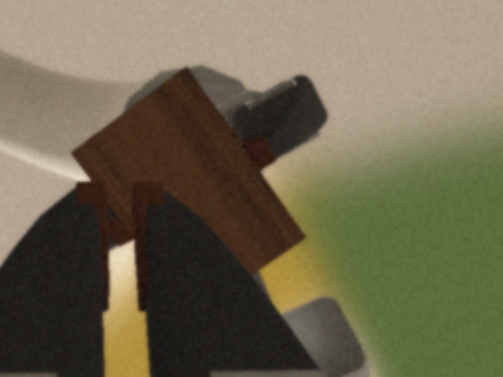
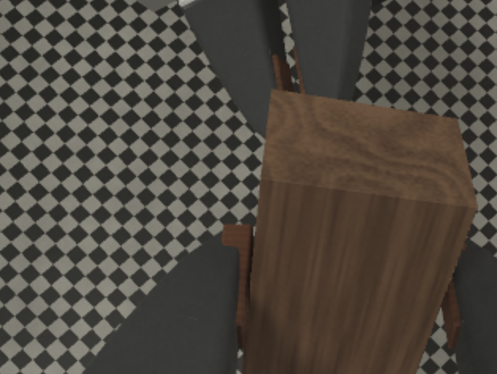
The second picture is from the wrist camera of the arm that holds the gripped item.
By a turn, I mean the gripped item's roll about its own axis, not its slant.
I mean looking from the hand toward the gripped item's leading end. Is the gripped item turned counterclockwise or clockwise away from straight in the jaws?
clockwise
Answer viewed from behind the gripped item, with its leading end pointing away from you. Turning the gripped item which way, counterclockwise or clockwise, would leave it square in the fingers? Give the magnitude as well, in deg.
counterclockwise, 7 deg
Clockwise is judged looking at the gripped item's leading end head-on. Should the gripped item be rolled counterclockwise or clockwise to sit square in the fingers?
clockwise
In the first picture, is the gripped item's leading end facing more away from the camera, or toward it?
toward
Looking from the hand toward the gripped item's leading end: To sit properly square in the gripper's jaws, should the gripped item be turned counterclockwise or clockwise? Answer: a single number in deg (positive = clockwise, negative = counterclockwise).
-7
